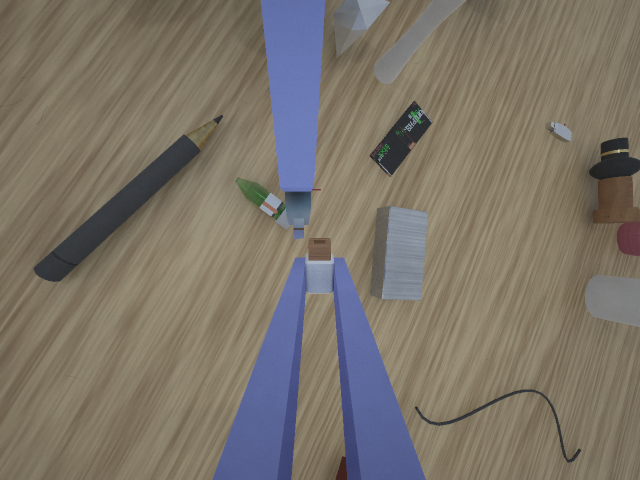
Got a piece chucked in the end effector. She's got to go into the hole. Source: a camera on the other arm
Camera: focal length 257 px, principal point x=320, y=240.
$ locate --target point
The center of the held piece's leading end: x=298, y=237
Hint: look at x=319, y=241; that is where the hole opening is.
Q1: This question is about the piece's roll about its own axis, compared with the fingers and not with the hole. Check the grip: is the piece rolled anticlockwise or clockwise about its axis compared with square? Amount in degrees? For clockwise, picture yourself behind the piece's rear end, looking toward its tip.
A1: Unclear from this view: probably between 7 degrees clockwise and 38 degrees anticlockwise. A closer look or another angle would help.

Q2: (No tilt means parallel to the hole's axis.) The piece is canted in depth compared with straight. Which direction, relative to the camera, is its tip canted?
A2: Toward the camera

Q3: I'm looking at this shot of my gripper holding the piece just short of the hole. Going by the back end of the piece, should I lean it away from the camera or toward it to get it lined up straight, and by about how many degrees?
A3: Toward the camera, 8°

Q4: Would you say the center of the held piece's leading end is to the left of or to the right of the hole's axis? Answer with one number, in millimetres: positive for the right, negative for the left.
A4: -9.6

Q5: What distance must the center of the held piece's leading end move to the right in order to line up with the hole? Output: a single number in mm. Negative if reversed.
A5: 9.6

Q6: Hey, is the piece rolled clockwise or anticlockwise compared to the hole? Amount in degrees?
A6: Hard to tell from this view: probably between 21 degrees clockwise and 25 degrees anticlockwise. I'd look again from closer, or from another side.

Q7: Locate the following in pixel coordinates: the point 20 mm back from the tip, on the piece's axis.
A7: x=298, y=194

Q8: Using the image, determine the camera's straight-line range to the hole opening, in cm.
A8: 11.9 cm

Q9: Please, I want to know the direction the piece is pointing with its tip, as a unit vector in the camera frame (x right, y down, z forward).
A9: [0.00, 0.98, 0.18]

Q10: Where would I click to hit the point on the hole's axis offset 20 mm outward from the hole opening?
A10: x=319, y=198

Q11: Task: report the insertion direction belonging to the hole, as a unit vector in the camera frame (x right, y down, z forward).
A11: [0.00, 0.95, 0.31]

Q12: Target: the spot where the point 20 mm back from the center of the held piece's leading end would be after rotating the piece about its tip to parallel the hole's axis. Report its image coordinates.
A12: x=297, y=194

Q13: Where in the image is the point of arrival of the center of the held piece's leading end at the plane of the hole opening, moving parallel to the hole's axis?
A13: x=299, y=240
